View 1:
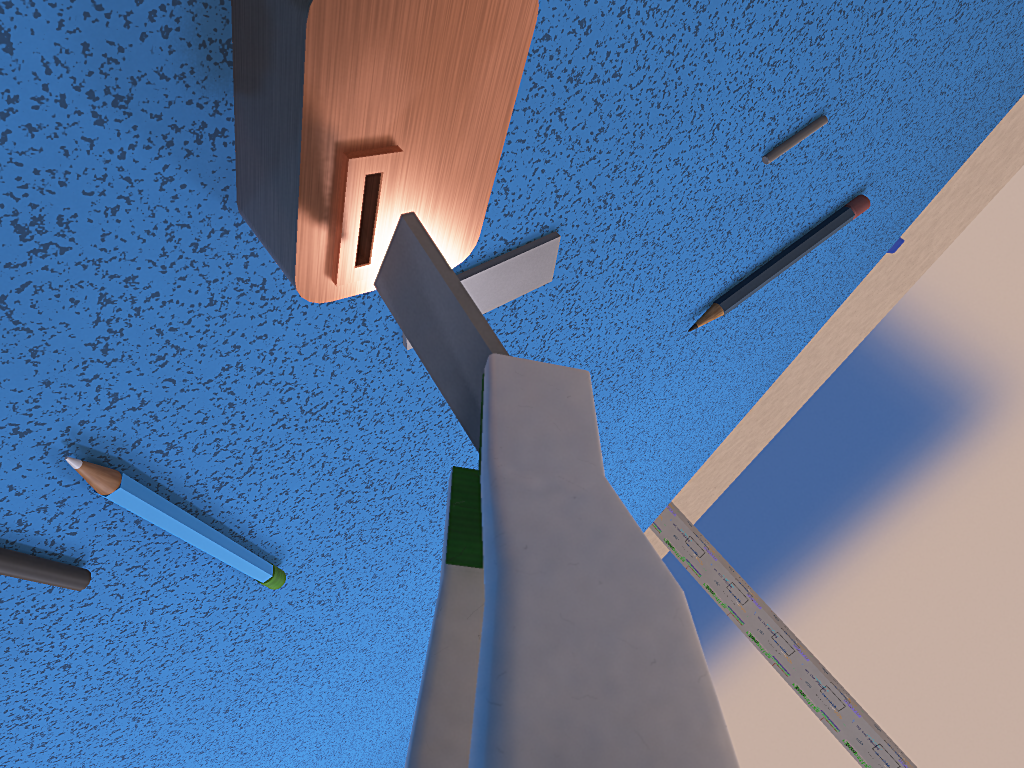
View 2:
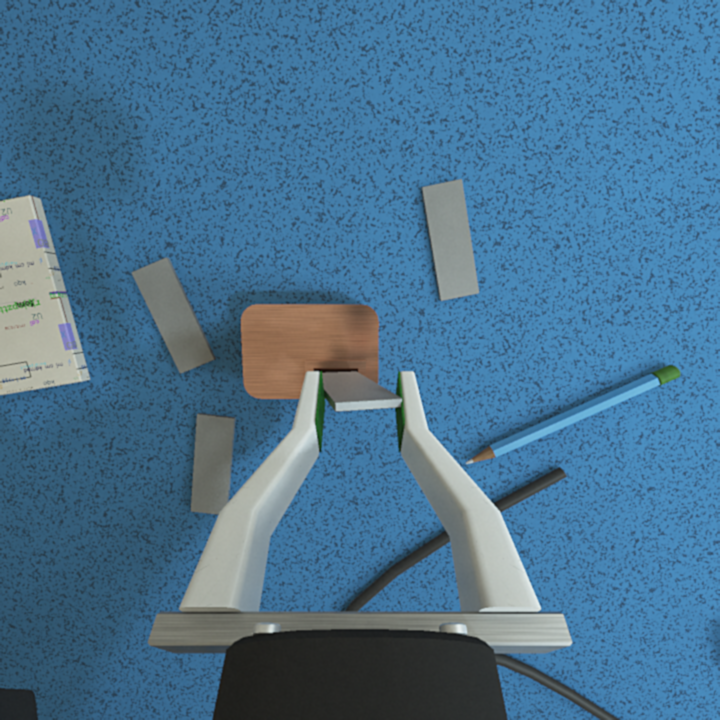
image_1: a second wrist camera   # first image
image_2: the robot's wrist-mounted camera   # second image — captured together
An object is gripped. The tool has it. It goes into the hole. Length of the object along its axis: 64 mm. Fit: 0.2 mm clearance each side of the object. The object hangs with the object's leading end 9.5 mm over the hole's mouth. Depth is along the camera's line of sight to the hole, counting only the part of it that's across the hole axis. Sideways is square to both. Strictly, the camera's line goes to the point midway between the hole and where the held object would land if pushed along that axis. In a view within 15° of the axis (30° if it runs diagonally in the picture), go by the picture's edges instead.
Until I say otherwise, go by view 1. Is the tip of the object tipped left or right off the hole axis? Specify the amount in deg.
8° right
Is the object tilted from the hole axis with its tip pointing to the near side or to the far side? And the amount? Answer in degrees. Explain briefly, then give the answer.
If it were straight, the object would be seen about 50° from end-on
It's seen about 62° from end-on
Its back end leans 62 - 50 = 12° to the far side, so its tip points to the near side
So: 12° to the near side
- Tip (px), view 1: (391, 249)
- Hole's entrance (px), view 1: (368, 222)
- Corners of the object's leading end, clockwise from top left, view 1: (400, 213), (413, 210), (384, 280), (372, 283)
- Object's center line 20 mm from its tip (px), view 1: (441, 326)
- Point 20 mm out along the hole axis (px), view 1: (419, 280)
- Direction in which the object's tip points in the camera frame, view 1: [-0.53, -0.81, 0.24]
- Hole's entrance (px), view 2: (335, 372)
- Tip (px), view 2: (334, 375)
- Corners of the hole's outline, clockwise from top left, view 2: (313, 368), (357, 368), (357, 375), (313, 375)
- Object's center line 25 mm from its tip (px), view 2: (344, 384)
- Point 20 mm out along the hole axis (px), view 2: (332, 379)
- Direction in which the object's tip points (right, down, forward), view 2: [-0.25, -0.11, 0.96]
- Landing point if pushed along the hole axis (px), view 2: (335, 372)
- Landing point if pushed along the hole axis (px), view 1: (368, 222)
